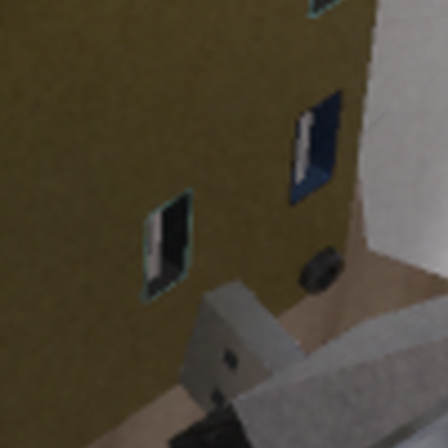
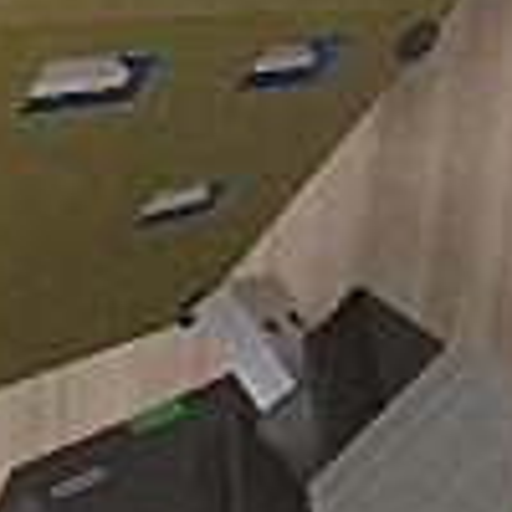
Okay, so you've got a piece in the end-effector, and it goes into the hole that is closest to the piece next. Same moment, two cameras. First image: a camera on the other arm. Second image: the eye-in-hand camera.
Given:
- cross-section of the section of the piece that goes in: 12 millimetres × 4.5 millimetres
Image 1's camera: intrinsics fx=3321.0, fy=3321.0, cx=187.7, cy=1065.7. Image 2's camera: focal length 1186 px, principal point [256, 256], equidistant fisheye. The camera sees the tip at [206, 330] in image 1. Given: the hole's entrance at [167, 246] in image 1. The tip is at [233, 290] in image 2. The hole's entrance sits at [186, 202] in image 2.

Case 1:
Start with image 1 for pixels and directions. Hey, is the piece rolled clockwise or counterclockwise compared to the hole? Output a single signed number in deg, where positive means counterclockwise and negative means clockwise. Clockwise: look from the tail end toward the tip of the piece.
-11.9
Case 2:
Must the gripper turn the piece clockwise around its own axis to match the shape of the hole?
no
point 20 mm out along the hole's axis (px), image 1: [305, 382]
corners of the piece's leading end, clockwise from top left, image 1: [201, 293], [238, 277], [211, 365], [175, 381]
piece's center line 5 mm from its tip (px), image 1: [238, 365]
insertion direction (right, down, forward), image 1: [-0.65, -0.70, 0.29]
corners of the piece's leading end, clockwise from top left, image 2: [187, 310], [220, 281], [276, 271], [245, 298]
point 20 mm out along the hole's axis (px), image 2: [315, 361]
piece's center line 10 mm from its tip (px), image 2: [294, 373]
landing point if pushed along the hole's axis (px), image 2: [177, 220]
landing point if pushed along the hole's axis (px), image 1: [144, 268]
